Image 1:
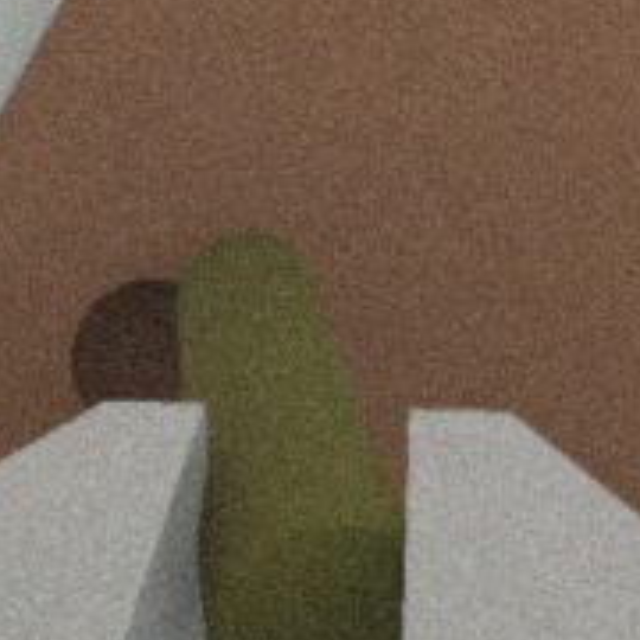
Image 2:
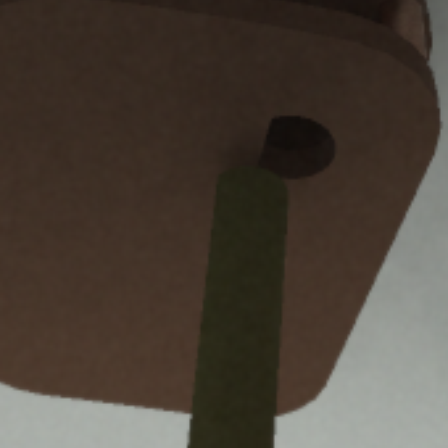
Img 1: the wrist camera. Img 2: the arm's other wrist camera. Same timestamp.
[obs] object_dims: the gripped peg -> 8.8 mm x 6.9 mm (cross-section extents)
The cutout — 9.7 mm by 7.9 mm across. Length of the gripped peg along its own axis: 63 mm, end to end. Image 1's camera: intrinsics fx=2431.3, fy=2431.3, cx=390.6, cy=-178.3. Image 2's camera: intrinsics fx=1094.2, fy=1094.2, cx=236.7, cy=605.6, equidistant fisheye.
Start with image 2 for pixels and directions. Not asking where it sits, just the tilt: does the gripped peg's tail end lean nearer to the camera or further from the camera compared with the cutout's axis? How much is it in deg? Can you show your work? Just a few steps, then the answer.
Tip at [249, 191]
30 mm back along its center line: [230, 412]
If it were straight, that would be at [235, 416]
The difference has a component of 4.3 px nearer to the camera
At about 5.55 px/mm, that's 4.3 / 5.55 = 0.8 mm
Its tail end leans asin(0.8 / 30) = 2° that way, so its tip points further from the camera
Answer: Nearer, 2°
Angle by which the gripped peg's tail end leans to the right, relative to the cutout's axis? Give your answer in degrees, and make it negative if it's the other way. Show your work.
Tip at [249, 191]
30 mm back along its center line: [230, 412]
If it were straight, that would be at [235, 416]
The difference has a component of 5.2 px to the left
At about 10.45 px/mm, that's 5.2 / 10.45 = 0.5 mm
Its tail end leans asin(0.5 / 30) = 1° that way, so its tip points to the right
Answer: -1
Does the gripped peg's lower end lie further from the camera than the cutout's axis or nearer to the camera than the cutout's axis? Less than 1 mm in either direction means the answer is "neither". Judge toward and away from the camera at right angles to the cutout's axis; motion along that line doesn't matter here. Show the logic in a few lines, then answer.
Tip at [249, 191], cutout at [291, 148]
Gap along the axis ≈ 2.0 mm
Pushed straight in, it lands at [250, 179]
Its miss has a component of 33.0 px further from the camera
Scale that way ≈ 6.31 px/mm
Offset = 33.0 / 6.31 = 5.2 mm
Answer: Further
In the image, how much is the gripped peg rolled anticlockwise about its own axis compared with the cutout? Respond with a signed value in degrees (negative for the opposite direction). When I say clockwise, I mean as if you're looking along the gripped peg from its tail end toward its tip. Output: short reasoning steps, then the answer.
Across its tip, its midline runs from [223, 196] to [275, 187]
Matched to the cutout, that would run from [222, 187] to [275, 196]
So it's rolled about 28° anticlockwise
Answer: 28
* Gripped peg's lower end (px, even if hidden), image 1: [250, 303]
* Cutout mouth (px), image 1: [152, 359]
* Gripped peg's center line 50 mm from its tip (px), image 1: [308, 533]
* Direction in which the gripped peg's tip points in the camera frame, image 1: [-0.10, 0.02, 0.99]
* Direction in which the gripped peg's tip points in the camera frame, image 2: [0.07, -0.91, 0.40]
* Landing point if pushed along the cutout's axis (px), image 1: [248, 298]
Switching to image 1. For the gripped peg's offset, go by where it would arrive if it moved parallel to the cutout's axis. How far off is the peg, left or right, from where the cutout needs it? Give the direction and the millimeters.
5.8 mm right
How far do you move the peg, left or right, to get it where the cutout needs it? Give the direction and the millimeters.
5.8 mm left
